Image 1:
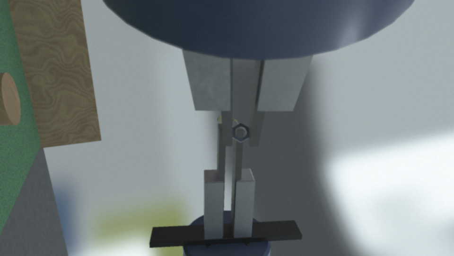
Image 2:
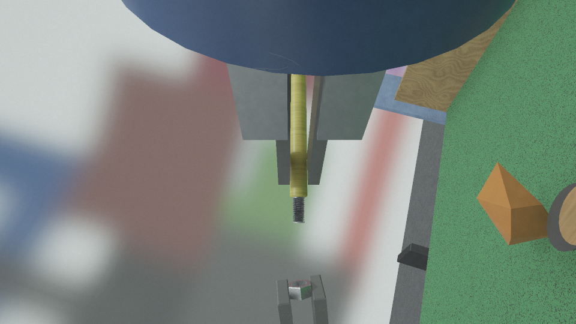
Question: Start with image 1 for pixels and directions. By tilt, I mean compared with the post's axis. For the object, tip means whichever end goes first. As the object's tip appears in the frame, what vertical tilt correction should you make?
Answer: Tip tilted up

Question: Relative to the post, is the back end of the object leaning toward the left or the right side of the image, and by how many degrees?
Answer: Toward the left side, 7 degrees

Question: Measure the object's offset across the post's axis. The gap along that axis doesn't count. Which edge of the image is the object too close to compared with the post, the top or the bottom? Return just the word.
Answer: bottom
